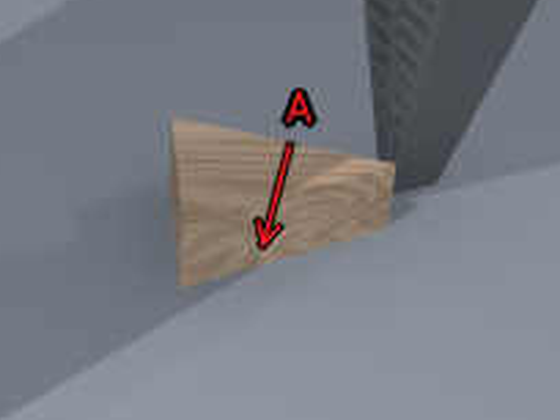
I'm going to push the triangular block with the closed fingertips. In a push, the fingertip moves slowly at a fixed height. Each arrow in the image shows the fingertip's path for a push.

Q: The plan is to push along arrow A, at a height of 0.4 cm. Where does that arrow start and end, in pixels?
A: From (290, 144) to (263, 244)

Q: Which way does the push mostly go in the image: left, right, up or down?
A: down

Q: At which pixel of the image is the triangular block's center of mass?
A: (248, 199)

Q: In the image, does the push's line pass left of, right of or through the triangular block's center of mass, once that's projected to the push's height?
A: Right of it

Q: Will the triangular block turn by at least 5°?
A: Yes
